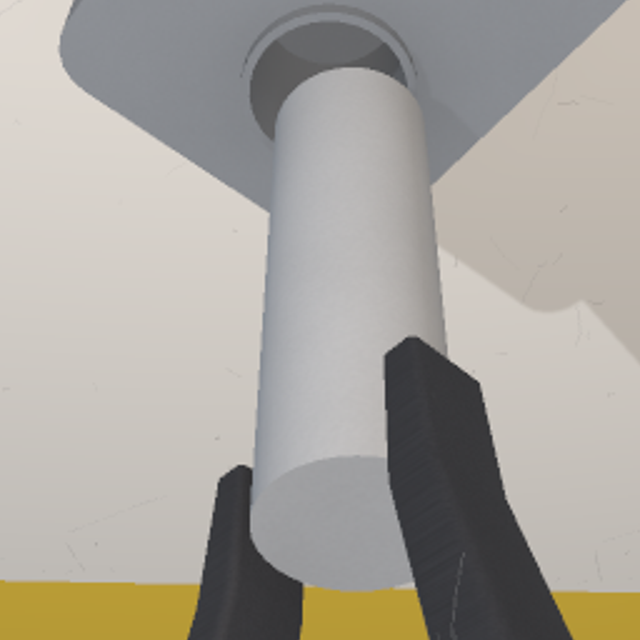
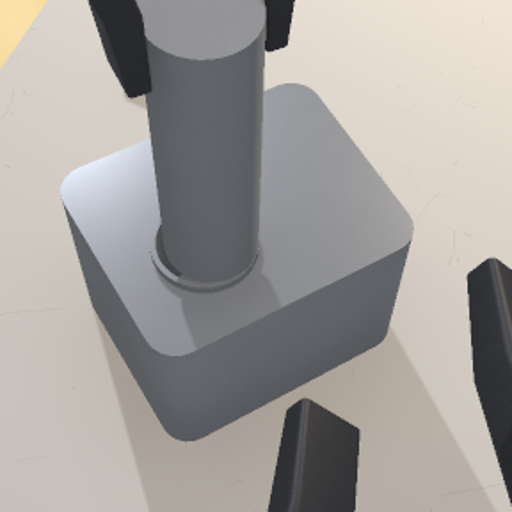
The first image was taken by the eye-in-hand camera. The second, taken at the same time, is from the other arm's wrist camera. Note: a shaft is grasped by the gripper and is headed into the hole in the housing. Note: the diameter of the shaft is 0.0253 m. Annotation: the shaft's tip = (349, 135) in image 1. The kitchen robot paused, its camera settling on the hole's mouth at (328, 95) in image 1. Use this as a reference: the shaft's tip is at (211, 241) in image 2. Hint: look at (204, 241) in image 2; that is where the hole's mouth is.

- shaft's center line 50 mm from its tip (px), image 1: (353, 333)
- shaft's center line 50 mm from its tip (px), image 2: (206, 123)
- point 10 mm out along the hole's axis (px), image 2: (203, 221)
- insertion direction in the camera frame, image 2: [-0.09, 0.47, 0.88]
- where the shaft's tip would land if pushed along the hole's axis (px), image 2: (212, 255)
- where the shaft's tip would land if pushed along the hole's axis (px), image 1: (349, 113)
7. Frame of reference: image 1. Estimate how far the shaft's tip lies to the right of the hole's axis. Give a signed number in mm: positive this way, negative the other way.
3.8
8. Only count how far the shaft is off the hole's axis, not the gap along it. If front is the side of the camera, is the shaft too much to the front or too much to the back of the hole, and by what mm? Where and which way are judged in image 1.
Too much to the back, 3.5 mm.
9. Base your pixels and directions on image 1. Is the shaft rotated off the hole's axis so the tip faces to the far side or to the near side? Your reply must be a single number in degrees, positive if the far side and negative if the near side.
0
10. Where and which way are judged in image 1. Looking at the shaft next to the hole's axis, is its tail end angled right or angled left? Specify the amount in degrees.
right, 1°
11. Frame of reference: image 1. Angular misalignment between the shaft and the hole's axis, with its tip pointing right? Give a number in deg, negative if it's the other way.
-1
